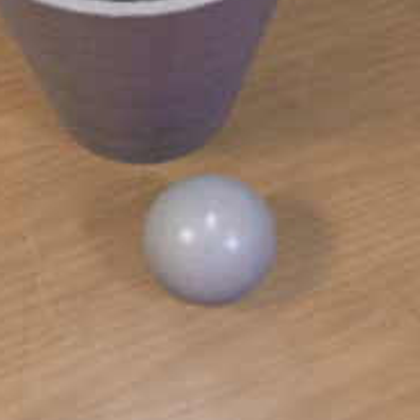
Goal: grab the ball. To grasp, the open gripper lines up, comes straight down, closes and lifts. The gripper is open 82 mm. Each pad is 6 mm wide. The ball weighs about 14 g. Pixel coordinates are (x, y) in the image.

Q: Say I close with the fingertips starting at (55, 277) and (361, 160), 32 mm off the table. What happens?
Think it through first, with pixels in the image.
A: Way in: clear.
The fingers overlap it by 3 mm from their tips.
They meet a corner or a slope.
That's too steep for friction to hold.
Answer: It slips out of the fingers as they lift.
